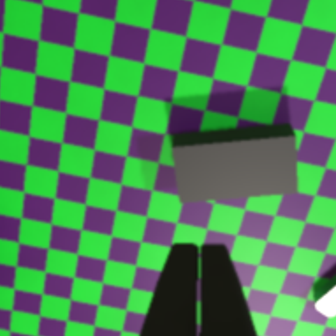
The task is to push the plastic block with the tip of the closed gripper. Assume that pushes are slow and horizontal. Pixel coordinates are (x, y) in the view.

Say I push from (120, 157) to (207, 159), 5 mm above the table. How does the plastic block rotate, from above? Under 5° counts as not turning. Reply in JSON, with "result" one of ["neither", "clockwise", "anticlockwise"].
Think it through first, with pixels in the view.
In the view, it goes mostly right.
The center of mass is at (234, 163).
The push's line passes through the center of mass.
Pushing right, through the center of mass, slides it with almost no turn.
Answer: {"result": "neither"}
